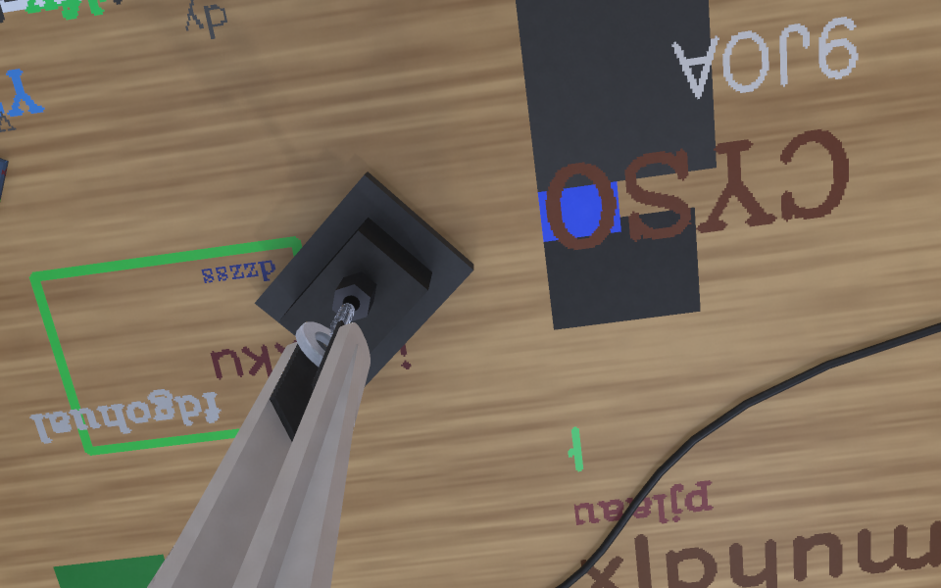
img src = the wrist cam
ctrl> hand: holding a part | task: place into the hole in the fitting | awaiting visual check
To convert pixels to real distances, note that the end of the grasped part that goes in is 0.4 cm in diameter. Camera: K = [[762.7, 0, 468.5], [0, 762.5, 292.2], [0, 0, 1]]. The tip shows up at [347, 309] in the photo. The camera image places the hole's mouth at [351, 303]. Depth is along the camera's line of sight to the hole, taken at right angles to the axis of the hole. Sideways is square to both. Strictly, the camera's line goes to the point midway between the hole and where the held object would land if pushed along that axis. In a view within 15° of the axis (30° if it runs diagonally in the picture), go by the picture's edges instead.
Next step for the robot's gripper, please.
It's lined up and straight, so push it straight in.
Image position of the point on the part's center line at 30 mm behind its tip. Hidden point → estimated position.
[325, 351]
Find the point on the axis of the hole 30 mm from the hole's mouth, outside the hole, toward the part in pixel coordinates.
[330, 342]
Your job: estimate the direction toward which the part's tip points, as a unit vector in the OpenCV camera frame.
[0.02, -0.29, 0.96]
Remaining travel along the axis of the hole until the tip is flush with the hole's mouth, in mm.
5.5 mm
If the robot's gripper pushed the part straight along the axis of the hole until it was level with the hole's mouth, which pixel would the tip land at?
[351, 303]
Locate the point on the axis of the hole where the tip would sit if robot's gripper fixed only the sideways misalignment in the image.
[347, 309]
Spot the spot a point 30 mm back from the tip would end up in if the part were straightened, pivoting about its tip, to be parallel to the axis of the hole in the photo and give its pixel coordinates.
[325, 351]
